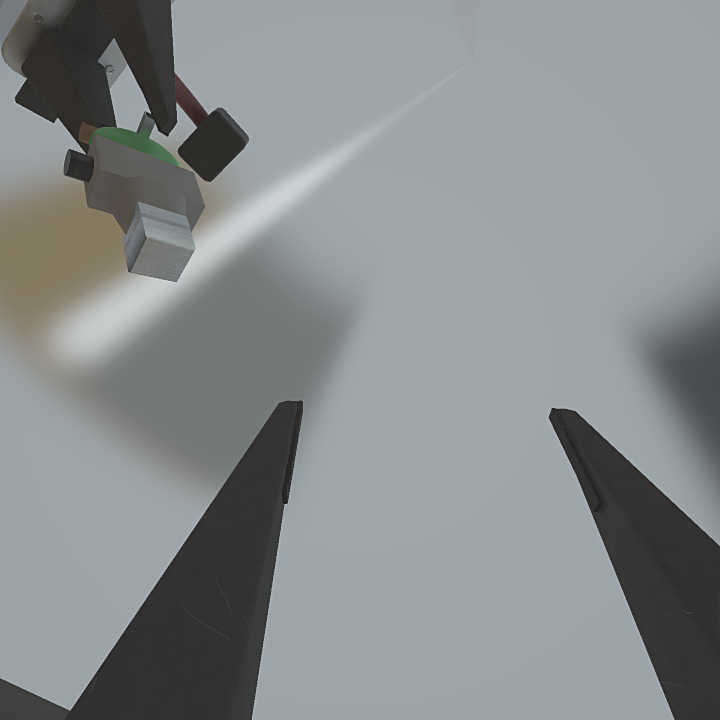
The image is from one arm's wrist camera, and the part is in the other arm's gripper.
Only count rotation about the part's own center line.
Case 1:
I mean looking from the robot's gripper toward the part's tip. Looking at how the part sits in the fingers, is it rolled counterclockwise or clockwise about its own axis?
clockwise

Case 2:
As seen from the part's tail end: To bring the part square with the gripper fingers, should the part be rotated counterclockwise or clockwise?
counterclockwise

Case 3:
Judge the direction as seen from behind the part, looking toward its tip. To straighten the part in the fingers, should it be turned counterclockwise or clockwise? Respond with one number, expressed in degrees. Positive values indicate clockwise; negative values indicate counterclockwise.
-14
